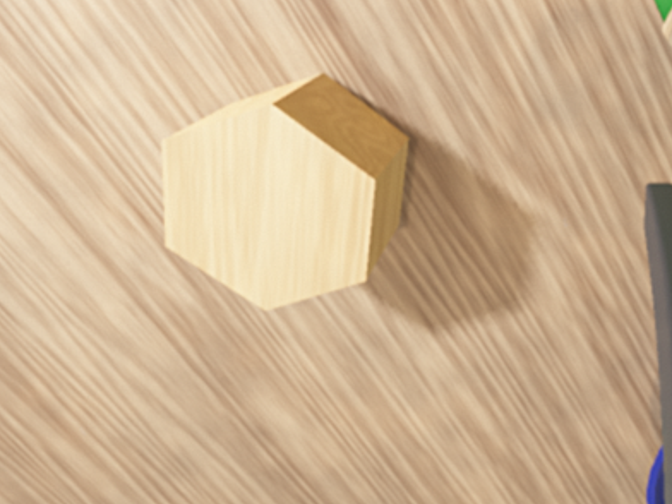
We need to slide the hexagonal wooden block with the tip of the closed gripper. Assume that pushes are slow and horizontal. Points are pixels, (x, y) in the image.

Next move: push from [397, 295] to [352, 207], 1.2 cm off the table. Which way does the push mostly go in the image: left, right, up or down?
up

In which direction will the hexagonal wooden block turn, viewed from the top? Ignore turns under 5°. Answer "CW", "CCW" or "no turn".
CCW
